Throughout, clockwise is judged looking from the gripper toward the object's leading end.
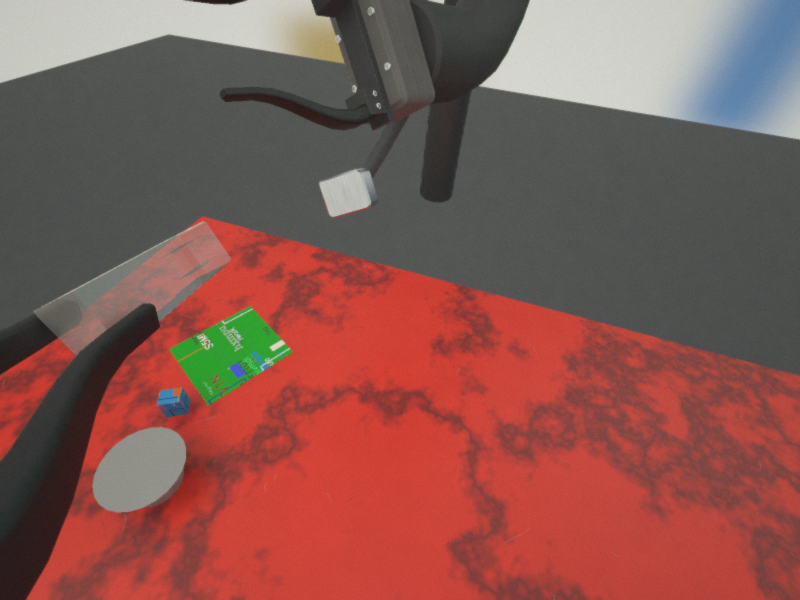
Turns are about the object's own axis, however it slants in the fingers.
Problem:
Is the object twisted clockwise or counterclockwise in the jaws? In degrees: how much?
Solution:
Counterclockwise, 28°
